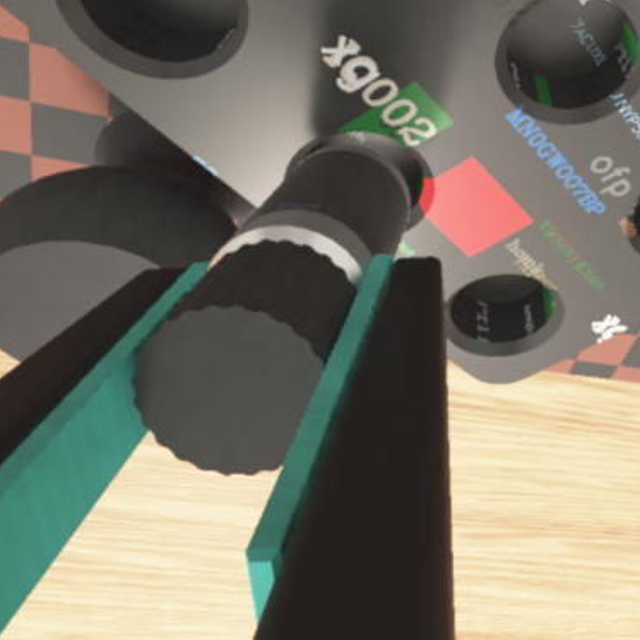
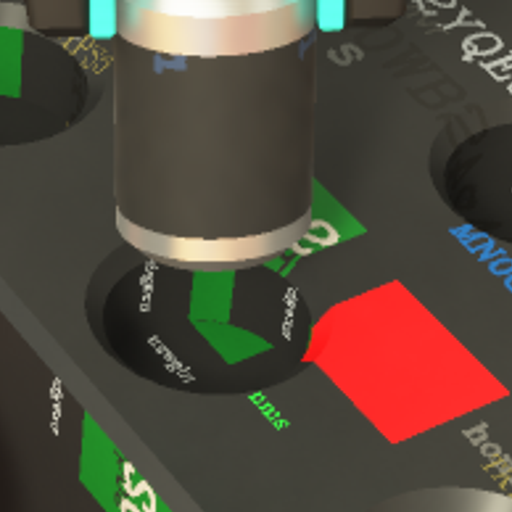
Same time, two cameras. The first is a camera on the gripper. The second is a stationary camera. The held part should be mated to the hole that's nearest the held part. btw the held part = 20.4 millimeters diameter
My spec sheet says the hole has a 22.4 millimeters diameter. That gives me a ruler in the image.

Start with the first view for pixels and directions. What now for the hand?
Swing the held part's tail end 9 deg right and 15 deg farther from the camera, pivoting on its leading end. Move the held part 1.2 mm right and 3.7 mm farther from the camera. Then push it straight in.
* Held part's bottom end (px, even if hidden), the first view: (351, 197)
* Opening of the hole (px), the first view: (360, 189)
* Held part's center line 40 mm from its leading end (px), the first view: (240, 378)
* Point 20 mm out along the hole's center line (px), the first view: (340, 281)
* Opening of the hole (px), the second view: (209, 307)
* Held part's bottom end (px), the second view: (213, 238)
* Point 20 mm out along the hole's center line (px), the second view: (226, 160)
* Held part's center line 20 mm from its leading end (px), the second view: (214, 56)
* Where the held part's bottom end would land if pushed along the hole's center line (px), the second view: (208, 282)
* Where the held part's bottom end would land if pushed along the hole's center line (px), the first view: (357, 172)
